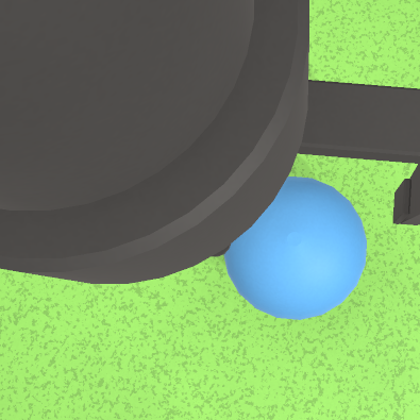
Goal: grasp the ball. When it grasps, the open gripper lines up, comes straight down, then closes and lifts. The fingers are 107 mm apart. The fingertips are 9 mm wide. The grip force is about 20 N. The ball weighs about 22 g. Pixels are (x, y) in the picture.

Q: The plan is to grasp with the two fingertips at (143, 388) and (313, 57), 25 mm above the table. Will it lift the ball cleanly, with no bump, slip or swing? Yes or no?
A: No
